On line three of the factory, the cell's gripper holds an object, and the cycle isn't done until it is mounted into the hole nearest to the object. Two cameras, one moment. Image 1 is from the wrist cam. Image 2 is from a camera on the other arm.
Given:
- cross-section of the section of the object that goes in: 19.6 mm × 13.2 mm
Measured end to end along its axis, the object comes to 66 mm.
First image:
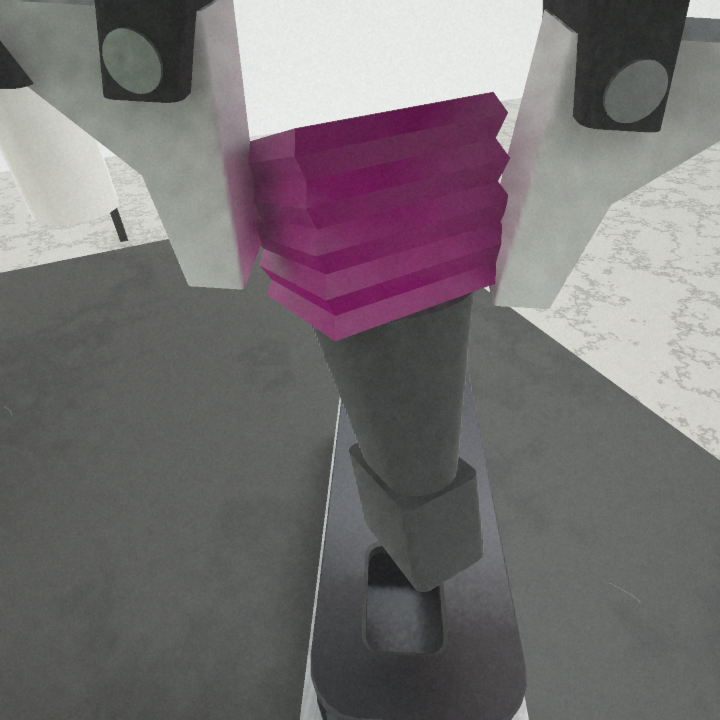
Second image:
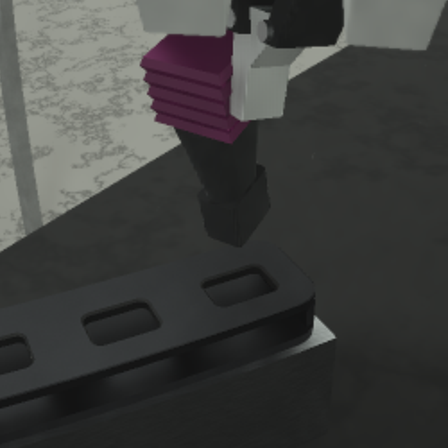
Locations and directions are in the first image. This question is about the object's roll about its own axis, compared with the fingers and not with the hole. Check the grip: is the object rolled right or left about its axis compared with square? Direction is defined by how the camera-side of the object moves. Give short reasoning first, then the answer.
Across its tip, its midline runs from [390, 556] to [450, 523]
Square in the fingers, that would run from [385, 542] to [457, 535]
So it's rolled about 29° right
=> right

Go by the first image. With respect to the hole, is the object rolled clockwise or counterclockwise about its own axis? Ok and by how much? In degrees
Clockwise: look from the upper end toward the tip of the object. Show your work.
Across its tip, its midline runs from [390, 556] to [450, 523]
Matched to the hole, that would run from [385, 541] to [457, 536]
So it's rolled about 31° counterclockwise
=> 31° counterclockwise

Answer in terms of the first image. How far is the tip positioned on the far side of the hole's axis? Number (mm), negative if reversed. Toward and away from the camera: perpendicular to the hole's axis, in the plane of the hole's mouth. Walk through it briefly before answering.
The first image: tip at [421, 539], hole at [403, 593]
The second image: tip at [239, 221], hole at [239, 284]
Let g be the gap along the axis, d the offset away from the first image's camera, and s the offset to the right in the first image
s ≈ 2.5 mm
In the first image it looks 8.7 mm out along the axis: 0.43 g + 0.9 d - 0.02 s = 8.7
In the second image it looks 19.4 mm out along the axis: 0.79 g - 0.22 d + 0.57 s = 19.4
Solving: g = 22.5 mm, d = -1.0 mm
=> -1.0

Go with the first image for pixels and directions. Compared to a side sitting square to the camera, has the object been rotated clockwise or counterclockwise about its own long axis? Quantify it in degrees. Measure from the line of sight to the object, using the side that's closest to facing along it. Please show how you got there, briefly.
Across its tip, its midline runs from [390, 556] to [450, 523]
Square to the camera, that would run from [385, 544] to [457, 534]
So it's rolled about 26° counterclockwise
=> 26° counterclockwise

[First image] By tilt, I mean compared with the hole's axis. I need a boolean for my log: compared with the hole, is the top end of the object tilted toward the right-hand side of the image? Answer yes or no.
no

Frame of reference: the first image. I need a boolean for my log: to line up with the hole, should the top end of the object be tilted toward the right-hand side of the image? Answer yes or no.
yes

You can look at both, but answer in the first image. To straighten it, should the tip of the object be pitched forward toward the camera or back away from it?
The tip should be pitched back away from the camera.

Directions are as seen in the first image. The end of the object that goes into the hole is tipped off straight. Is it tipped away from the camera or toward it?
toward
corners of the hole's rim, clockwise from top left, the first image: [369, 543], [436, 546], [445, 652], [364, 648]
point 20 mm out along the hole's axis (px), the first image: [406, 539]
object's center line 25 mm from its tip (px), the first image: [401, 417]
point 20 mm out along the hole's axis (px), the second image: [238, 233]
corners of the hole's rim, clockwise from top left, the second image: [199, 281], [257, 263], [280, 287], [219, 307]
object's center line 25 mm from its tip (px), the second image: [227, 162]
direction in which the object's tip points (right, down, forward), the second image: [0.10, 0.76, 0.64]
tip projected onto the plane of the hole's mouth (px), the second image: [239, 279]
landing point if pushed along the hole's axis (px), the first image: [415, 600]
